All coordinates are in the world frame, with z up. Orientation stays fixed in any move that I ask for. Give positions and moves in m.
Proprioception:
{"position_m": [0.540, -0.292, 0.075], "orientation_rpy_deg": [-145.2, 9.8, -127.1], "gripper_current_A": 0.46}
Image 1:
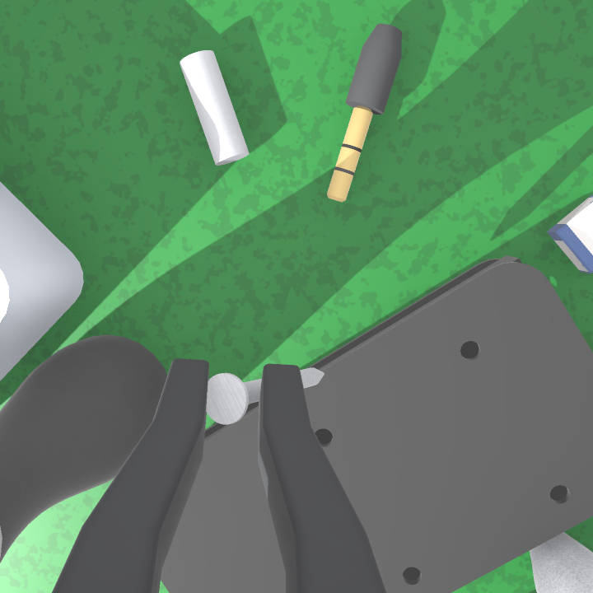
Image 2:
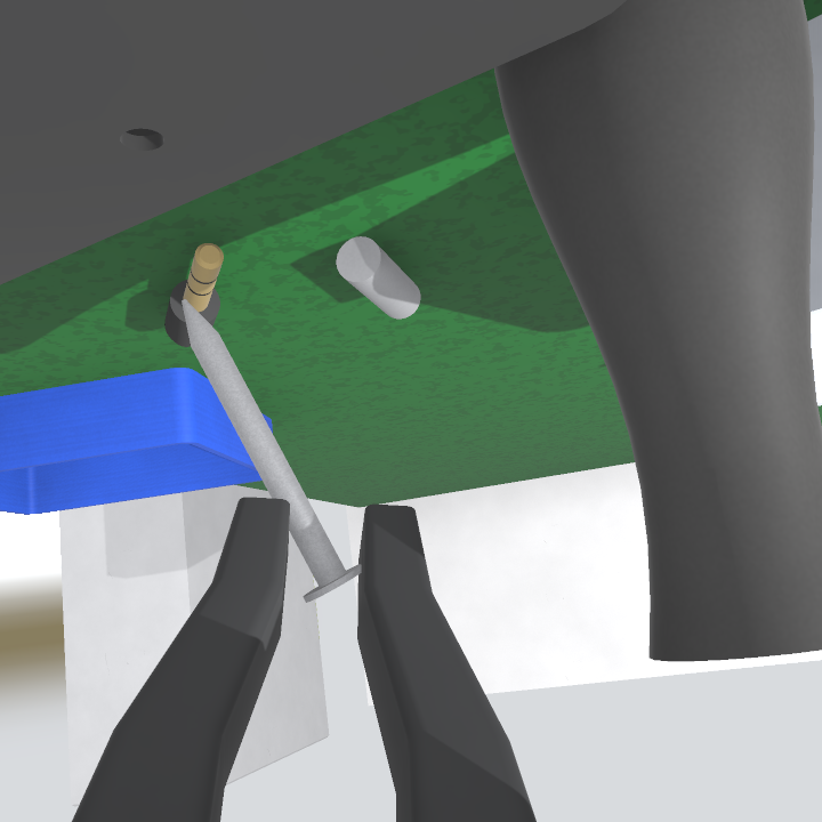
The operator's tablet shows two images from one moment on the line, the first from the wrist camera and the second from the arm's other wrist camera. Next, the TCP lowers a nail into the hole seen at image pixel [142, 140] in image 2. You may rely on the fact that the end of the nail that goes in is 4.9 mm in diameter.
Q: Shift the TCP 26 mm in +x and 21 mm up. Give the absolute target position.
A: [0.566, -0.292, 0.096]
